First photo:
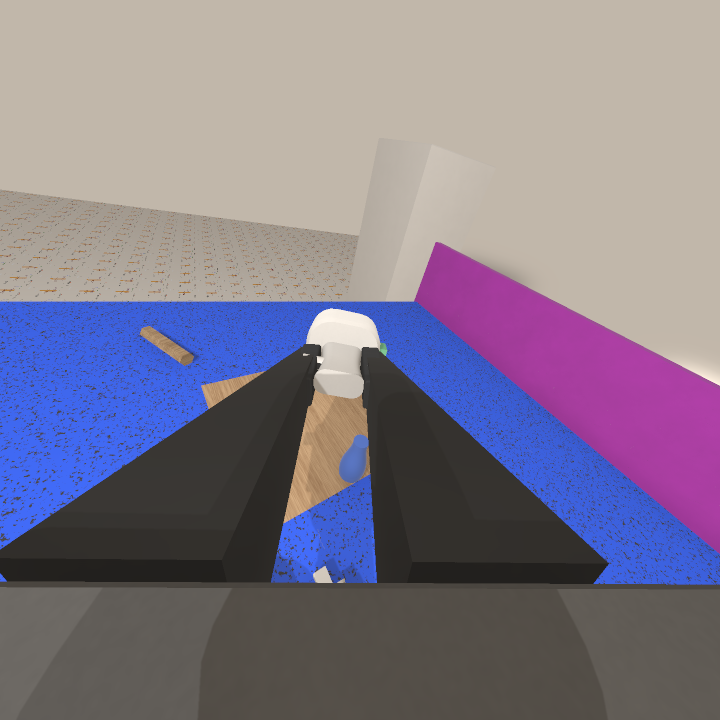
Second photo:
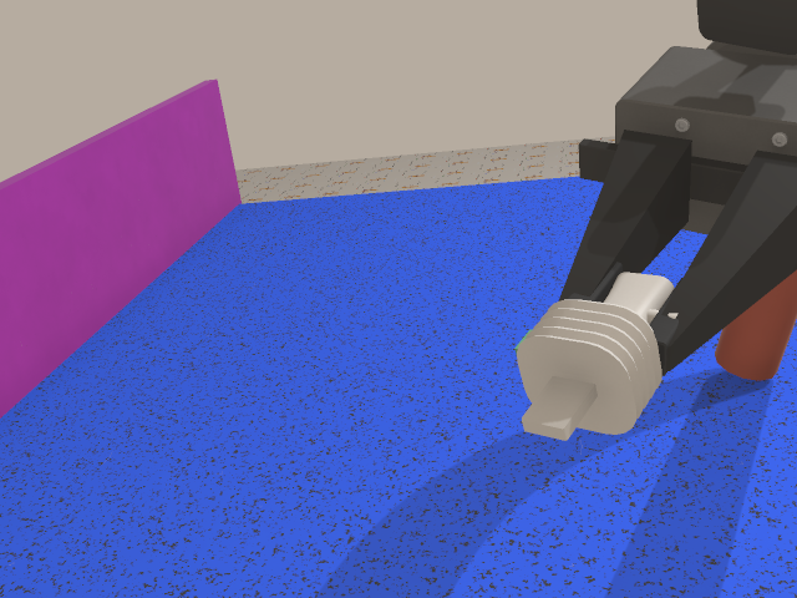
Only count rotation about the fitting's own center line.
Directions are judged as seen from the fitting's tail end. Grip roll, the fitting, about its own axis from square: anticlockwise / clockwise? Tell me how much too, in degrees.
clockwise, 8 degrees
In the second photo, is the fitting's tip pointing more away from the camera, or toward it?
toward
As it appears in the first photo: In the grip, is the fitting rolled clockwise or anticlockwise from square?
clockwise
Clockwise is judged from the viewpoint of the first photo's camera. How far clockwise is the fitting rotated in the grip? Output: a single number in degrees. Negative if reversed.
8
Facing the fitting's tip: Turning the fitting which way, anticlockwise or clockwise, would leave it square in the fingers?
clockwise
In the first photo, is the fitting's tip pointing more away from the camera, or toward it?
away
